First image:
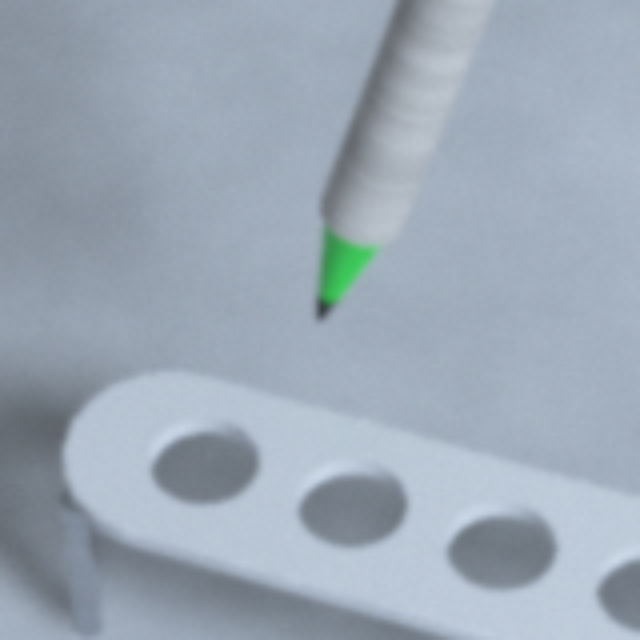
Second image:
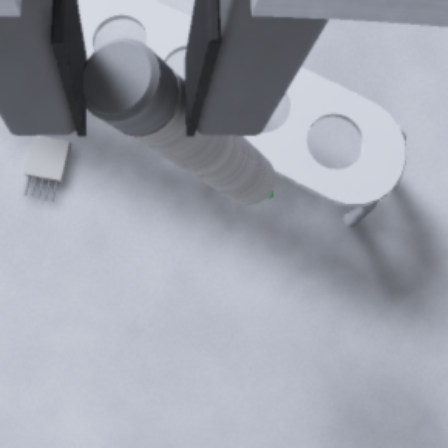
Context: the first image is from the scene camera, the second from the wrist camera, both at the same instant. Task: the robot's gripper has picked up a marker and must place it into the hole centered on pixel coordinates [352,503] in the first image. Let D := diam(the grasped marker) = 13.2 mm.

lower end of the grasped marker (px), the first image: (319, 318)
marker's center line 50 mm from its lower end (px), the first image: (407, 96)
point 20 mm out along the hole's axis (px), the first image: (351, 422)
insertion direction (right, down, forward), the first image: [-0.06, 0.62, 0.79]
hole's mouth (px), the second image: (261, 105)
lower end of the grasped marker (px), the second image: (270, 195)
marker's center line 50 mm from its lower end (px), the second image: (218, 155)
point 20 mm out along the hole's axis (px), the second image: (264, 82)
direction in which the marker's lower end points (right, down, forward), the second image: [0.39, 0.12, 0.91]
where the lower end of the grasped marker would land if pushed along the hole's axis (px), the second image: (268, 202)
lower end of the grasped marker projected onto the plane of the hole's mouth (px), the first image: (320, 359)
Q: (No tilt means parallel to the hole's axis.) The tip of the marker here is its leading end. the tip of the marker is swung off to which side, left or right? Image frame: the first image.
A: left
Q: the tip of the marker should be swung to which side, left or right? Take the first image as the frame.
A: right
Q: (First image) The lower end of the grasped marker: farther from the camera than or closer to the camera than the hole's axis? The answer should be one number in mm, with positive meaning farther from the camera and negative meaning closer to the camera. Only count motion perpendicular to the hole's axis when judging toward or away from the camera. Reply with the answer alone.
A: 29.2
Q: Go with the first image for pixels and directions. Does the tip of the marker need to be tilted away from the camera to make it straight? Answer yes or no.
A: yes
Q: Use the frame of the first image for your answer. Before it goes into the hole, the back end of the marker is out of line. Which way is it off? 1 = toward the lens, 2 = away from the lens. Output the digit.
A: 2
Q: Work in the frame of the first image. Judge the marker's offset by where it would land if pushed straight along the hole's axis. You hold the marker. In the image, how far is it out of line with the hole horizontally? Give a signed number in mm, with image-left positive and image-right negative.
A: +4.6 mm
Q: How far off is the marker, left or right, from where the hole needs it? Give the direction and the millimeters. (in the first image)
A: 4.6 mm left
